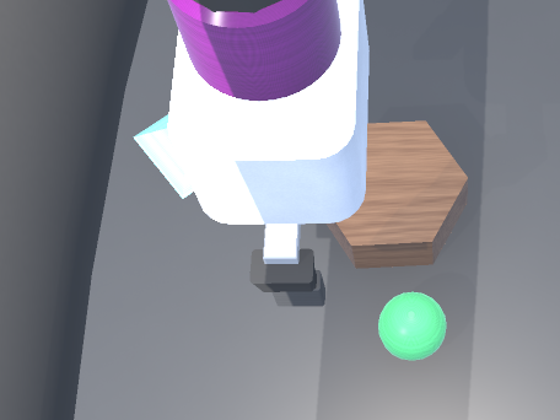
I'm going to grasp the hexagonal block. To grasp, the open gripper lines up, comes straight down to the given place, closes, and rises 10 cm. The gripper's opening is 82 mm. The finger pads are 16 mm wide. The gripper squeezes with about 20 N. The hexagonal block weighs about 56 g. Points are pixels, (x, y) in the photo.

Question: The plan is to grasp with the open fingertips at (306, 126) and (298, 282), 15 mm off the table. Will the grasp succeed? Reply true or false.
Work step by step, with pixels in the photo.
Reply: Way in: clear.
The fingers overlap it by 12 mm from their tips.
They meet a corner or a slope.
That's too steep for friction to hold.
Answer: false
